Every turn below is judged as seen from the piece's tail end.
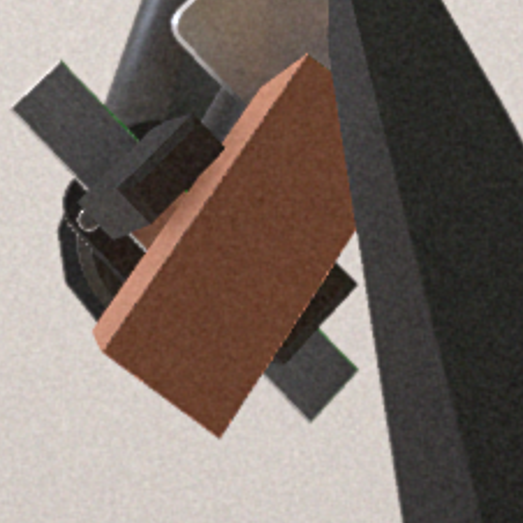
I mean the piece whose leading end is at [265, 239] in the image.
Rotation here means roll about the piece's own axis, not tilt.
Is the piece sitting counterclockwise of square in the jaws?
no
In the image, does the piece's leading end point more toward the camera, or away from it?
toward
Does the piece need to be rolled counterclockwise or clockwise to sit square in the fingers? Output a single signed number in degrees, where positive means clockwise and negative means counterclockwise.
-10
